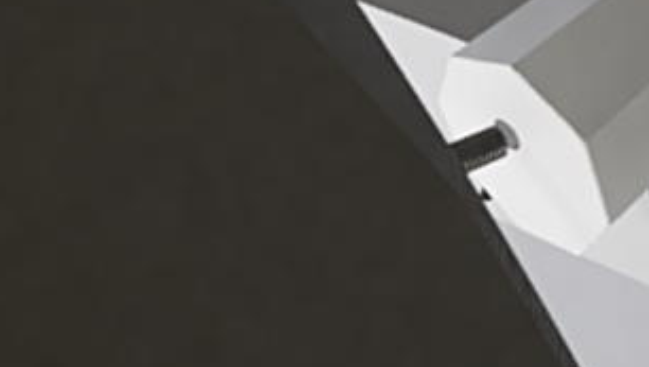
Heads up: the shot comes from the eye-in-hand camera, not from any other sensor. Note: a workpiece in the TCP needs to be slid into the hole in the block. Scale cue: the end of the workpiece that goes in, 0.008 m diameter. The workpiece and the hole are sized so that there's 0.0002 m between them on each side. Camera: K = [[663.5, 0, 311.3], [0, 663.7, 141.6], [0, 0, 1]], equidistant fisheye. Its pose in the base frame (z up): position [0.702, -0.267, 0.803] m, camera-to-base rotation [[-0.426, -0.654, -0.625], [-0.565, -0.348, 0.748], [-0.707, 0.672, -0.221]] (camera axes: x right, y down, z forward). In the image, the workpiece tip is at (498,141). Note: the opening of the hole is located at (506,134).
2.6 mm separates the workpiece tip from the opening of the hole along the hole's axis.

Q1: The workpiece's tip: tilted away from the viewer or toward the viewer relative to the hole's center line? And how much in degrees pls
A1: away, 5°
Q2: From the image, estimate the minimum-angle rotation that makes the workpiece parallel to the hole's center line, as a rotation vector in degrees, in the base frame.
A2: [7, -12, 0]
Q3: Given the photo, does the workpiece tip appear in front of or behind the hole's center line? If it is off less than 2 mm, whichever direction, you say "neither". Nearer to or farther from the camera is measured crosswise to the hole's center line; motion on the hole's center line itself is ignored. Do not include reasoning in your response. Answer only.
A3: neither
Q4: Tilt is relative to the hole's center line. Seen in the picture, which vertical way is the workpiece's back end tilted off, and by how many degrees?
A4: Up, 13°
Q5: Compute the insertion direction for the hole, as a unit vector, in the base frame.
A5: [-0.12, -0.09, -0.99]
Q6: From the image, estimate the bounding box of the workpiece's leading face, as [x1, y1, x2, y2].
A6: [488, 125, 509, 157]
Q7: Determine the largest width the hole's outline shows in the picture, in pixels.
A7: 38 px
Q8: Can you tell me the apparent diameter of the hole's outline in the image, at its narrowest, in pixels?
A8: 17 px
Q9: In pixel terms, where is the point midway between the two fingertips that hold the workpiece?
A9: (337,190)
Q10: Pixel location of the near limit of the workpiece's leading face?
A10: (505,136)
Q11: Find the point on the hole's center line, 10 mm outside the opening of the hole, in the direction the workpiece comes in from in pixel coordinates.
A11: (475,160)
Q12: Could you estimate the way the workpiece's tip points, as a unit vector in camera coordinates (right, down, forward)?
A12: [0.91, -0.34, 0.25]
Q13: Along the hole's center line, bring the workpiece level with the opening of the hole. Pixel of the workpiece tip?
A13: (506,134)
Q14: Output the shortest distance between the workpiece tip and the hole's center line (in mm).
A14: 0 mm
